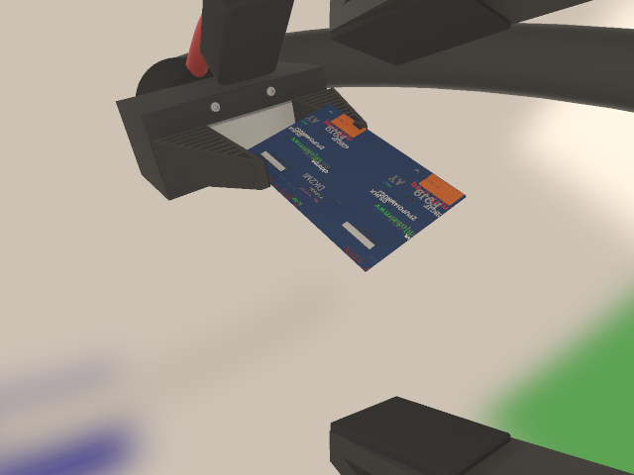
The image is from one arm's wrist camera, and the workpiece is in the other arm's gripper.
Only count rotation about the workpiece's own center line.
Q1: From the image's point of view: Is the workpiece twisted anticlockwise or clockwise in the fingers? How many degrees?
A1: Anticlockwise, 10 degrees
